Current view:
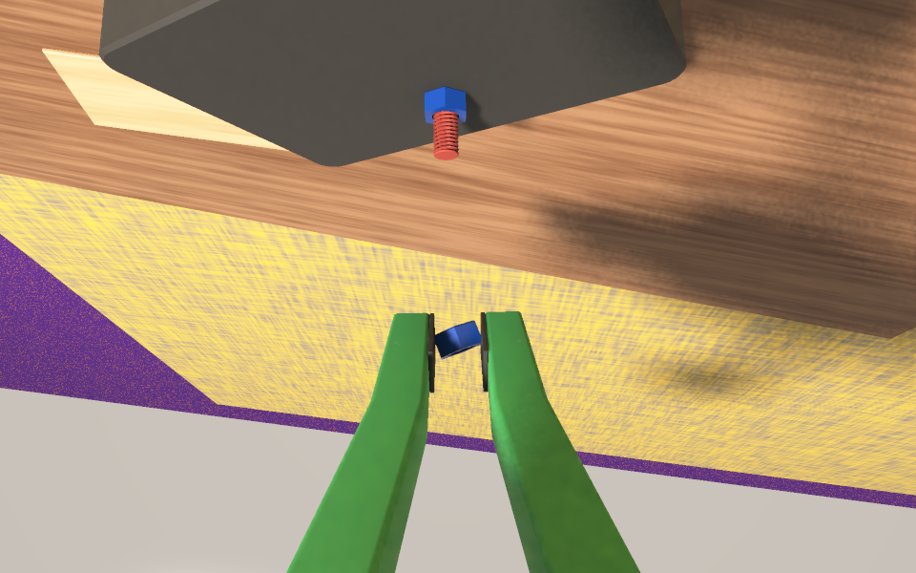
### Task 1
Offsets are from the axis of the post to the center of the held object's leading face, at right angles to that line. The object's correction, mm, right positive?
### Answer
-1.1 mm
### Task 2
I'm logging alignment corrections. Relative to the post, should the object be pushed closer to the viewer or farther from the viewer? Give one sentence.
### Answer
It should be pushed farther from the viewer.
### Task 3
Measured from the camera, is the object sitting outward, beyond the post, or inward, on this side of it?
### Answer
Inward
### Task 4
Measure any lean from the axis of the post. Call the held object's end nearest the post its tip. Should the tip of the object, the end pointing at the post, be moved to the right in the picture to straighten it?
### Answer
Yes
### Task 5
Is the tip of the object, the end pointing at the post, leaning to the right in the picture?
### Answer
No
